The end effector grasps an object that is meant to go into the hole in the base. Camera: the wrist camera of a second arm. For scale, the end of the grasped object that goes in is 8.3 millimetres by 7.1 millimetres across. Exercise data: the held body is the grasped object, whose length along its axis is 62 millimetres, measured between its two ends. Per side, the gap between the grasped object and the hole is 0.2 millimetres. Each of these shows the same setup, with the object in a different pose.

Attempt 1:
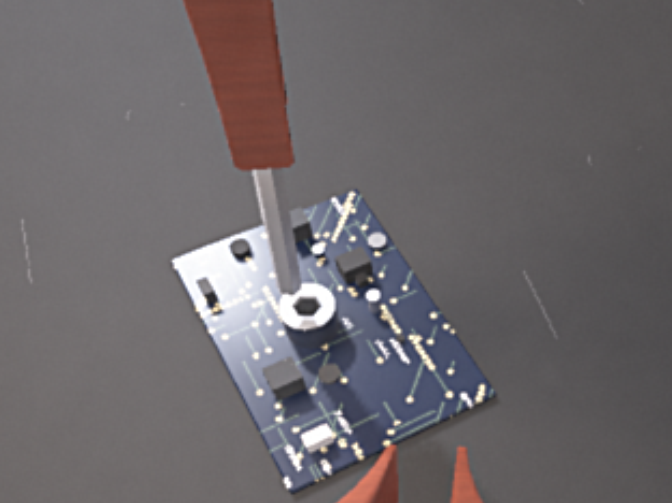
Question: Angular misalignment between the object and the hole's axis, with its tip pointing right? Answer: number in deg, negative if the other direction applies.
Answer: -5

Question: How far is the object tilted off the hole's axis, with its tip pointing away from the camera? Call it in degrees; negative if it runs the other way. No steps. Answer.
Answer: -8

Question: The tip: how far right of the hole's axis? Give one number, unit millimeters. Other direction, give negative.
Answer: -3.7
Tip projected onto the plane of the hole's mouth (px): x=294, y=305
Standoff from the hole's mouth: 8.0 mm

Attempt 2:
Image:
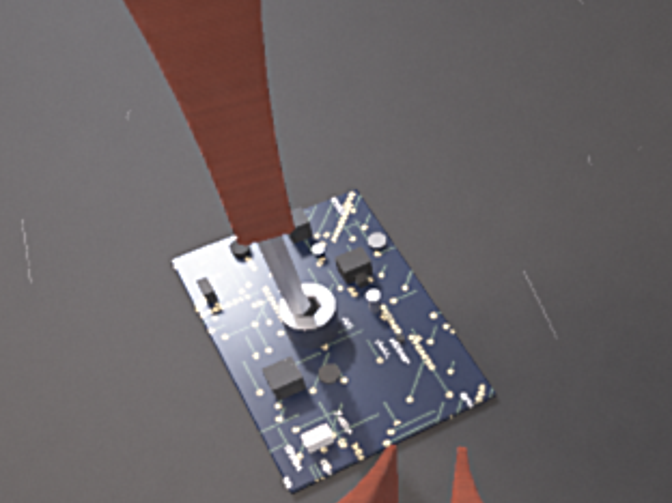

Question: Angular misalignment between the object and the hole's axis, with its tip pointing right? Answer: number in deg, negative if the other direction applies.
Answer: 4

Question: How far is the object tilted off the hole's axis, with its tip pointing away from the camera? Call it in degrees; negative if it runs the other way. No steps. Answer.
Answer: 8

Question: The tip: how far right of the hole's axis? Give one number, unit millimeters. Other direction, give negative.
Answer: -2.7
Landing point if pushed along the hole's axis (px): x=298, y=306
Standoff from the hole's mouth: 0.7 mm

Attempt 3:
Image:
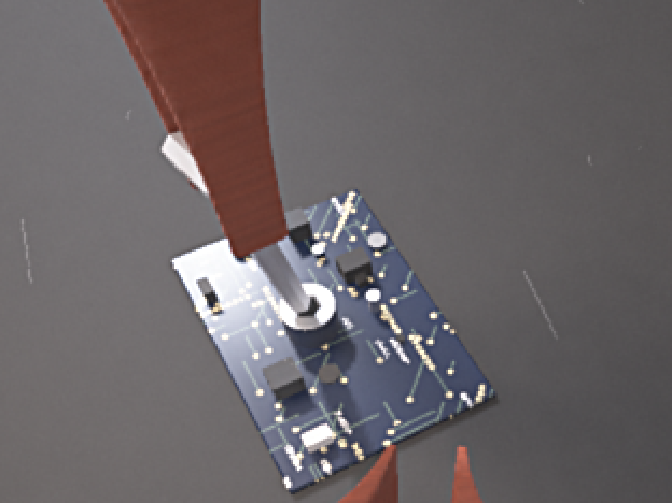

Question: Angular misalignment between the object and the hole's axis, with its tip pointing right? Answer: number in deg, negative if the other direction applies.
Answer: 8

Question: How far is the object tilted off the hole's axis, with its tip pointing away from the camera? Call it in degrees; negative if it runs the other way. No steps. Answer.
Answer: 12

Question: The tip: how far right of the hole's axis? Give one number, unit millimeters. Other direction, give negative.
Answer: -2.2
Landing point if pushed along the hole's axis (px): x=300, y=308
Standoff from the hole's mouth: 2.9 mm

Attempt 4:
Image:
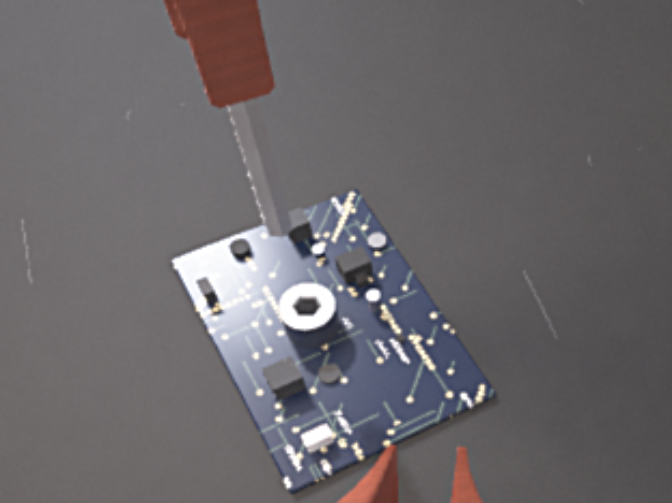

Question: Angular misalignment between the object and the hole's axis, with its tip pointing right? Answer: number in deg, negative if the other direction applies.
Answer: 0

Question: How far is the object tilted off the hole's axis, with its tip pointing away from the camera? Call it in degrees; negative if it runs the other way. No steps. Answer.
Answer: 0

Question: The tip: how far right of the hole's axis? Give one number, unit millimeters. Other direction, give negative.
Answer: -1.5
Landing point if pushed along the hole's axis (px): x=298, y=295
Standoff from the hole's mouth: 29.3 mm

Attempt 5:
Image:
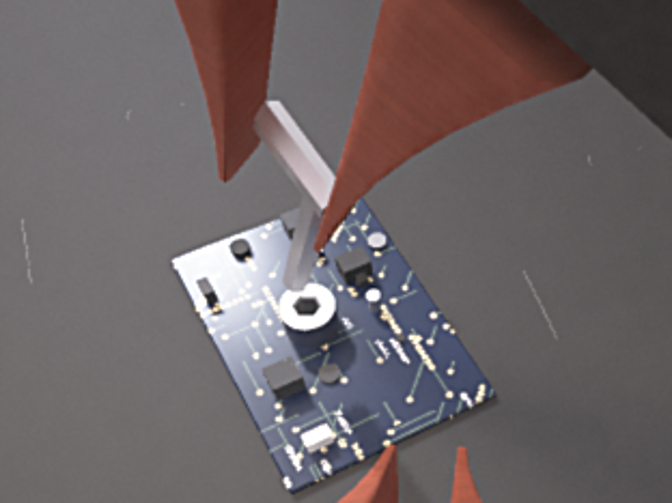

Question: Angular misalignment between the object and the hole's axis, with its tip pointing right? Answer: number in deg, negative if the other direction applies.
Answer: -11

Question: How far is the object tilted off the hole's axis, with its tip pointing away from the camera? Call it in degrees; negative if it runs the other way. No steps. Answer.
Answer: 24

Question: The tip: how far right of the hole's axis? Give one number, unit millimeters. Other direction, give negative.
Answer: -1.3
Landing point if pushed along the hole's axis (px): x=305, y=314
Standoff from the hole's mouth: 15.4 mm

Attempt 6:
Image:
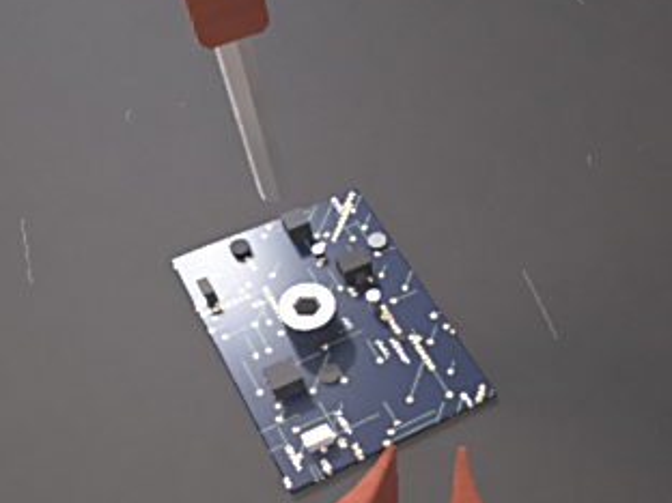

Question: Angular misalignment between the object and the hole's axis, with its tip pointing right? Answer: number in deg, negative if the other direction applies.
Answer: 0

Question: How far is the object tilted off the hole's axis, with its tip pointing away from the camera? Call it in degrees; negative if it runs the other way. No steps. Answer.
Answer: 0

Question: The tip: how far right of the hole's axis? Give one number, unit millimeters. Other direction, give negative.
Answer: 0.0
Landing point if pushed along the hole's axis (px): x=306, y=305
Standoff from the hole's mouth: 46.1 mm

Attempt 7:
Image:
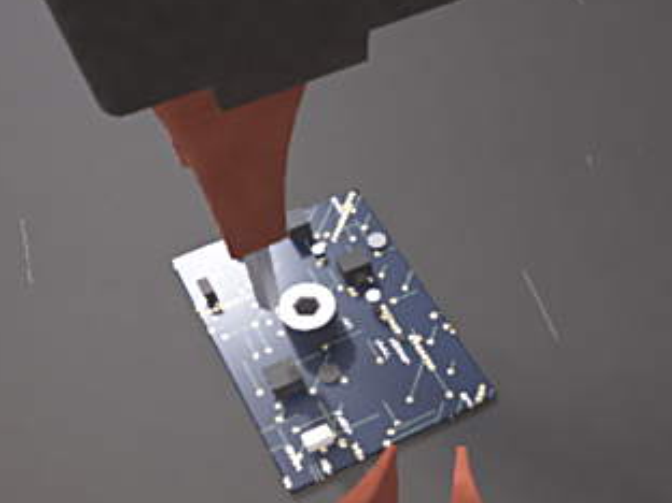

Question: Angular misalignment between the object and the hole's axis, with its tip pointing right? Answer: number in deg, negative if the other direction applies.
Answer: -2

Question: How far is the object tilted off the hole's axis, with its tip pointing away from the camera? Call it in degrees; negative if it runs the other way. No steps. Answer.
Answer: 18

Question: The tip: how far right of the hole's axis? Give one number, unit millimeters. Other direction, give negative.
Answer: -10.8
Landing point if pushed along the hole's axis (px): x=276, y=320
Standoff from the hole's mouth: 9.8 mm

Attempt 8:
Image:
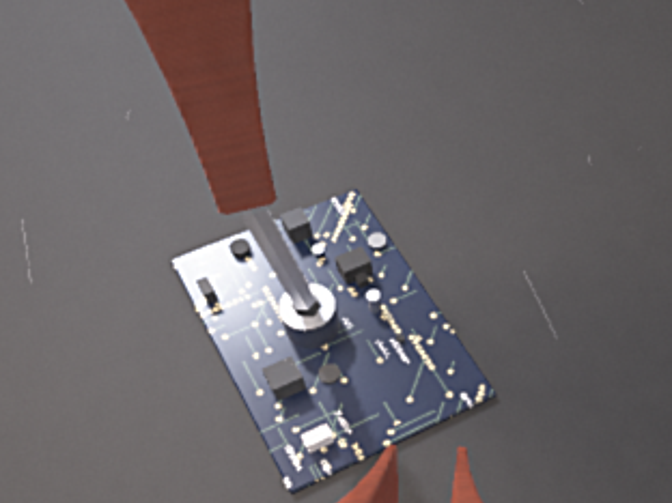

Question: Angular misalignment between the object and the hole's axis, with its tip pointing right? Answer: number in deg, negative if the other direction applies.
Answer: 10

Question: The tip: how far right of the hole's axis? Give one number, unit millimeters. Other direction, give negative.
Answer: -0.2
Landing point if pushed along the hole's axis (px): x=306, y=305
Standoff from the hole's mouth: 2.5 mm
